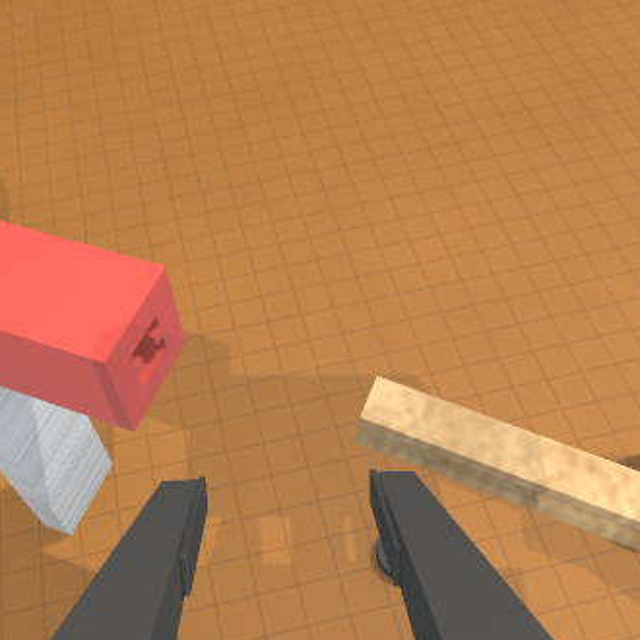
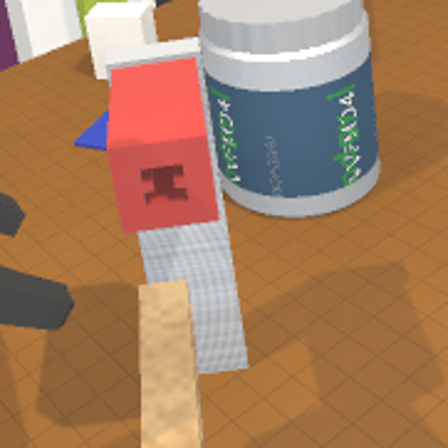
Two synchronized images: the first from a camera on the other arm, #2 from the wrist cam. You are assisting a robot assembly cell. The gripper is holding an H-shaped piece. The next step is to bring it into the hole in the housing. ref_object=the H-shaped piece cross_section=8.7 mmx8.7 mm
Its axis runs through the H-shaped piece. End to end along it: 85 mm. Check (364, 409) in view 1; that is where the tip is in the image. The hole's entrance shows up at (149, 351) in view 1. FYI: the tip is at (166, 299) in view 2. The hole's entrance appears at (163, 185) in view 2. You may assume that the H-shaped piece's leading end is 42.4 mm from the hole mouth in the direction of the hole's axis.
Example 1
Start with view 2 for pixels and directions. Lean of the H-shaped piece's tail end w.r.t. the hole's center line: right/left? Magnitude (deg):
right, 1°

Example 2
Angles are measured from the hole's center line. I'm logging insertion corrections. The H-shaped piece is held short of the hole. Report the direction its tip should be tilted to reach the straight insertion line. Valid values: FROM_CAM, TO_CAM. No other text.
FROM_CAM

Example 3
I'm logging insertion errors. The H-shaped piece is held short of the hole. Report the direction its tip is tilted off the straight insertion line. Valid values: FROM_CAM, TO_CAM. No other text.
TO_CAM

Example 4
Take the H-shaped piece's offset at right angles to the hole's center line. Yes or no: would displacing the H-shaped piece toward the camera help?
No

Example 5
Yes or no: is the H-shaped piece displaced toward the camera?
Yes

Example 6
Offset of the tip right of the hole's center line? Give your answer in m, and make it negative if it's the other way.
-0.0005
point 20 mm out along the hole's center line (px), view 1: (247, 381)
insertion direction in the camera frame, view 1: [-0.93, -0.29, 0.23]
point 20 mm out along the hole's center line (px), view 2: (166, 238)
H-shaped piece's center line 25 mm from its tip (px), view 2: (172, 420)
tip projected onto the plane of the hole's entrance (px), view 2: (161, 174)
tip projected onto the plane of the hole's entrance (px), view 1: (145, 342)
